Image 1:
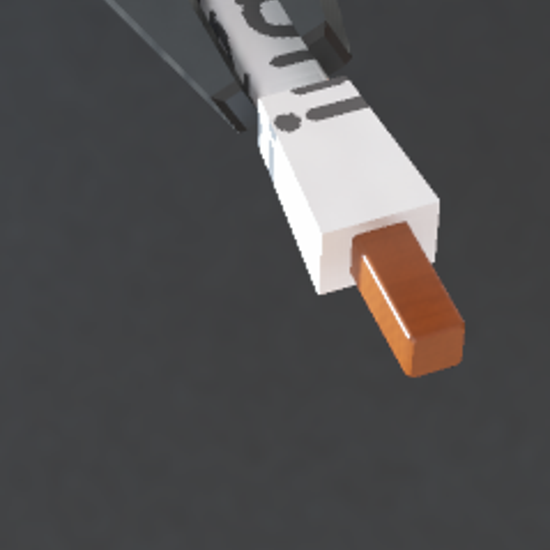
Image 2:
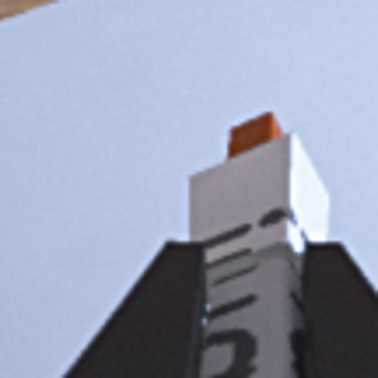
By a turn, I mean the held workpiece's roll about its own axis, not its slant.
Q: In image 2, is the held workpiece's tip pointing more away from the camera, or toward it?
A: away

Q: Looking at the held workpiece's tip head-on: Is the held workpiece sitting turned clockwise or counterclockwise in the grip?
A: clockwise
